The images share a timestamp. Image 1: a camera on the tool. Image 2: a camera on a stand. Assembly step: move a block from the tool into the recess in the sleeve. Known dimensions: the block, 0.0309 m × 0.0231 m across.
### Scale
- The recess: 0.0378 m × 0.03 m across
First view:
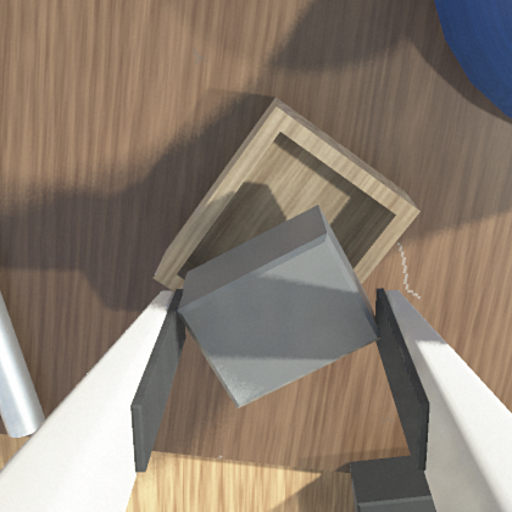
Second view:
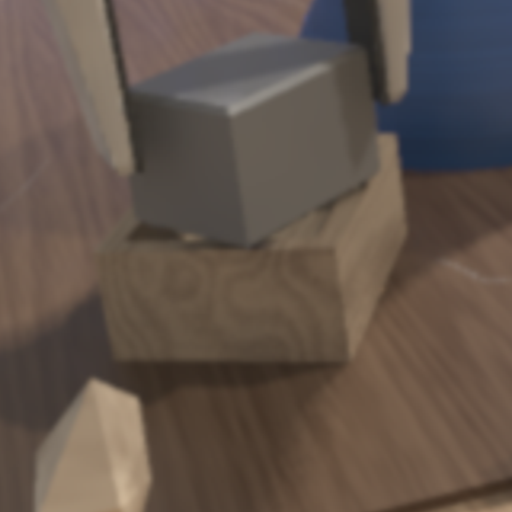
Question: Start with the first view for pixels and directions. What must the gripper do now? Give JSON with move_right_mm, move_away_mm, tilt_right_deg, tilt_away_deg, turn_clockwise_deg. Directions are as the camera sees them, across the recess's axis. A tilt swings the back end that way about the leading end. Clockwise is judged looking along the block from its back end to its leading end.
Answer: {"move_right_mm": 1.8, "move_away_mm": -8.0, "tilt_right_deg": -1, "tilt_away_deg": 0, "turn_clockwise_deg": -26}
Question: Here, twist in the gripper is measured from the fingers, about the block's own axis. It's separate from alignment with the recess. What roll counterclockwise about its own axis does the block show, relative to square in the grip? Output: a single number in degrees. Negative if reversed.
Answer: +28
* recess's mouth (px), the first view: [285, 245]
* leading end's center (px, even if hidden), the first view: [278, 282]
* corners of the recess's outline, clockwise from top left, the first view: [280, 131], [396, 214], [289, 348], [176, 274]
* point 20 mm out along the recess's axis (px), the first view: [287, 279]
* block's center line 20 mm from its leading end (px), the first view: [280, 323]
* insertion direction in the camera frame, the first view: [-0.02, -0.27, 0.96]
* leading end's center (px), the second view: [260, 200]
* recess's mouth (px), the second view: [253, 189]
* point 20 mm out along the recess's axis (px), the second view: [234, 69]
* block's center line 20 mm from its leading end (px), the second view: [243, 75]
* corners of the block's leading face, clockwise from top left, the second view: [145, 223], [271, 157], [373, 177], [248, 248]
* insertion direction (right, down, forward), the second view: [0.13, 0.93, 0.36]
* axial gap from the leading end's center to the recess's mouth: 1.3 mm
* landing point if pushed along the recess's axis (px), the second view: [261, 207]
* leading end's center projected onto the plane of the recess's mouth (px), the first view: [278, 280]
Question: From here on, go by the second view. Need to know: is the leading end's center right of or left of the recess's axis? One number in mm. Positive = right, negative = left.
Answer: +0.9
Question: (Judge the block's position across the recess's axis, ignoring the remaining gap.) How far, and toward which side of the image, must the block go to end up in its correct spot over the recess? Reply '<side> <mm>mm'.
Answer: left 0.9mm
